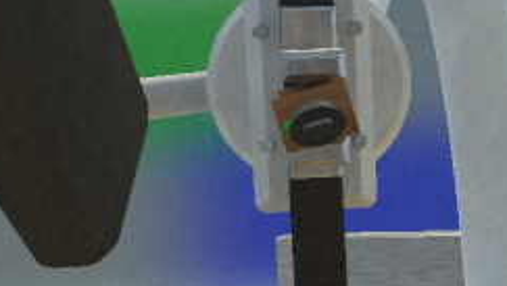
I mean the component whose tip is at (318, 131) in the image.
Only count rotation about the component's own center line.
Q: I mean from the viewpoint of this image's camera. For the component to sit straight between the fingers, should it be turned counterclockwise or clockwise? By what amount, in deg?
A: clockwise, 14 degrees

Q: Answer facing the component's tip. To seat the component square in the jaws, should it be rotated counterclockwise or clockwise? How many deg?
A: clockwise, 14 degrees

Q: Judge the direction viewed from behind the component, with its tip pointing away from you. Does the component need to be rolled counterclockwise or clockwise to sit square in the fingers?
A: counterclockwise

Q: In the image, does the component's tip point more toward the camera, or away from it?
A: toward
